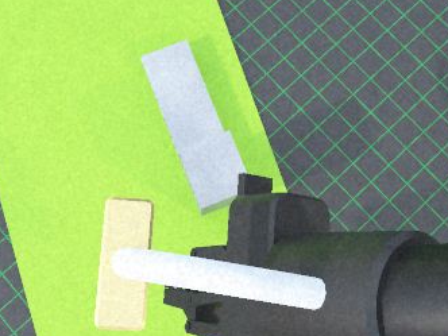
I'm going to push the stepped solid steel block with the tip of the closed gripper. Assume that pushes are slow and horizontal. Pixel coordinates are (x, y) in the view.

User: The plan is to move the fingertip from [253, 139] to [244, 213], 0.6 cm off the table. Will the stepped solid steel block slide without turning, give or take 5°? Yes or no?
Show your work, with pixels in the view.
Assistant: In the view, it goes mostly down.
The center of mass is at [205, 151].
The push's line passes right of the center of mass.
Pushing down, right of the center of mass, turns it clockwise.
Answer: No
